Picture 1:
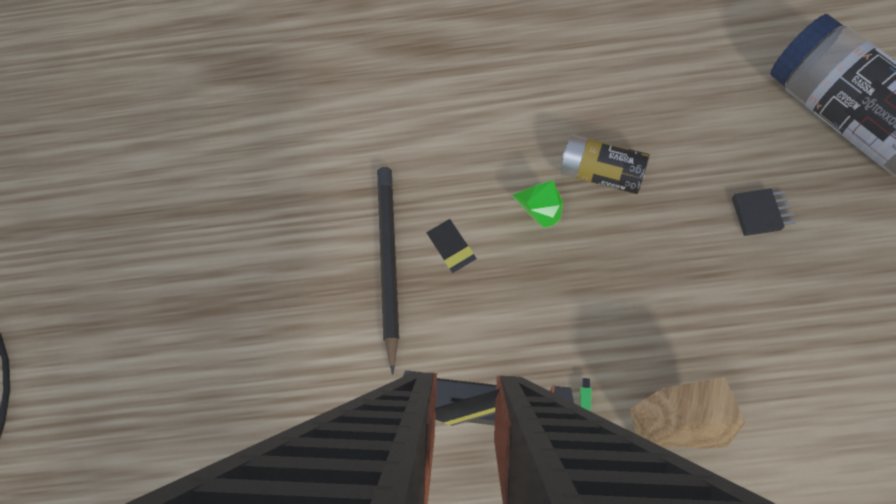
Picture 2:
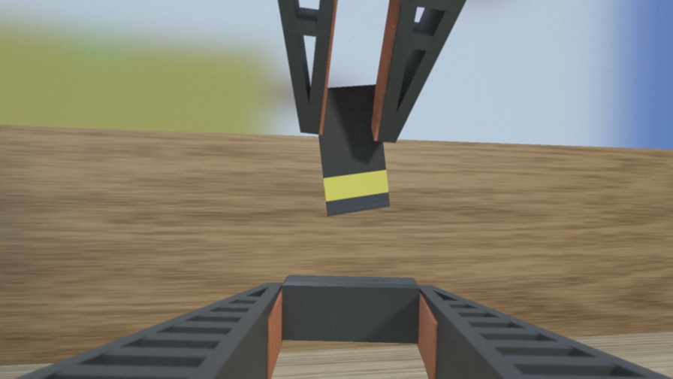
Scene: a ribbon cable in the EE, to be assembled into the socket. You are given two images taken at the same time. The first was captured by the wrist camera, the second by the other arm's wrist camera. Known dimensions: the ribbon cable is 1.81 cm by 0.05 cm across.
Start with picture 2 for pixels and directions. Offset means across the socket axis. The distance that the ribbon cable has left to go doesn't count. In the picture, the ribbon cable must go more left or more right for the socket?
More left
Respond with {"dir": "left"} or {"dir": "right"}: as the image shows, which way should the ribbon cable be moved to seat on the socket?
{"dir": "left"}
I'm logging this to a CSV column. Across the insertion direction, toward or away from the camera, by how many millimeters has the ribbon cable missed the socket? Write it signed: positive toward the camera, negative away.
5
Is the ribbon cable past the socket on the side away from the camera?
No
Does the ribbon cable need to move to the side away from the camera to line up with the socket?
Yes
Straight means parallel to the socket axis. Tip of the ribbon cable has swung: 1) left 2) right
2
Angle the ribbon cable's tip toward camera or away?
toward
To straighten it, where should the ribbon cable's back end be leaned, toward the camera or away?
It should be leaned away from the camera.
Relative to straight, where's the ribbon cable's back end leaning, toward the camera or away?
It's leaning toward the camera.
